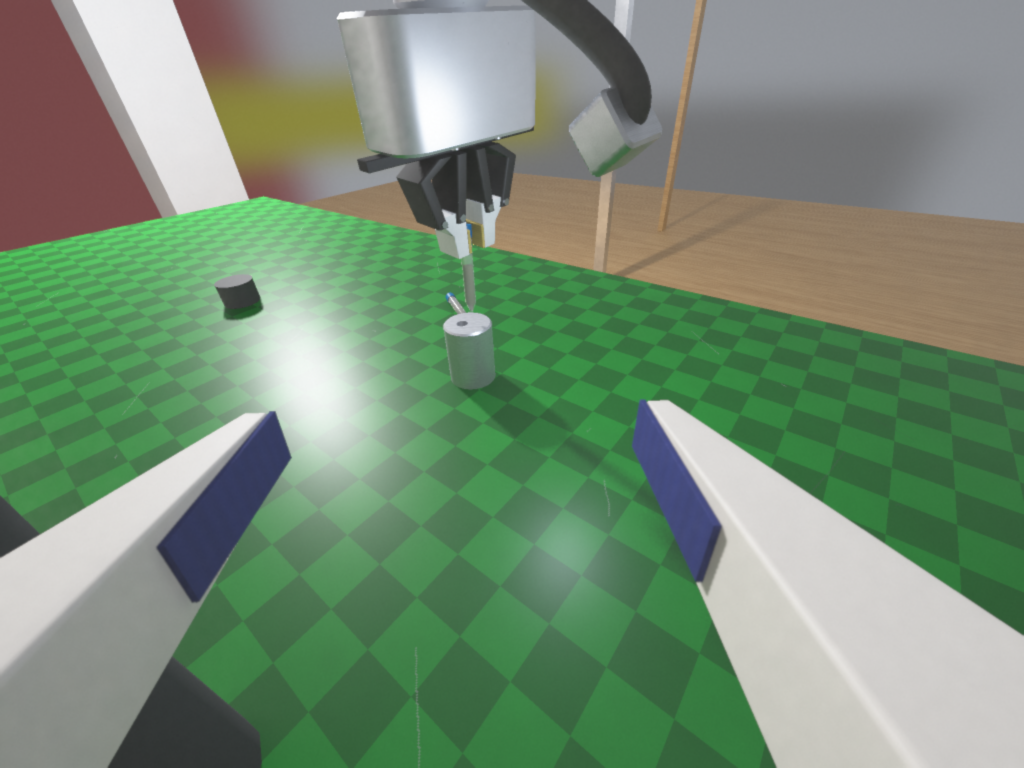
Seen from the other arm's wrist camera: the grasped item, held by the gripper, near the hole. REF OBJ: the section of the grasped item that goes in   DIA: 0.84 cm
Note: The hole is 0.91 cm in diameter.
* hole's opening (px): (462, 323)
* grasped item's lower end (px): (471, 311)
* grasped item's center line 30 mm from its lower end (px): (468, 272)
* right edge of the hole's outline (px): (467, 323)
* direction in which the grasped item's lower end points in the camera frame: [0.04, 0.88, 0.47]
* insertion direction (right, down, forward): [0.04, 0.80, 0.60]
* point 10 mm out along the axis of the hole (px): (460, 311)

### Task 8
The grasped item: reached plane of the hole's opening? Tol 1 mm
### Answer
no
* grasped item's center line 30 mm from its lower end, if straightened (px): (467, 273)
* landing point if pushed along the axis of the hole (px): (472, 320)

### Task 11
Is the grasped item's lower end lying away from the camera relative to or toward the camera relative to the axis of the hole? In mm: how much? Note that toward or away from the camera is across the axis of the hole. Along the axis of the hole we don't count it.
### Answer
away, 3 mm

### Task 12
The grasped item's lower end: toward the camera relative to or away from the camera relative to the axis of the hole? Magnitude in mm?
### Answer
away, 3 mm

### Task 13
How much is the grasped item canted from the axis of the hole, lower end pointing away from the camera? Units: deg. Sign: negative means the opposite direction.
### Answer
-9

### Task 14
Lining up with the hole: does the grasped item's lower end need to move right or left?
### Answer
left

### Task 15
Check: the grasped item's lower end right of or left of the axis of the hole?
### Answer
right
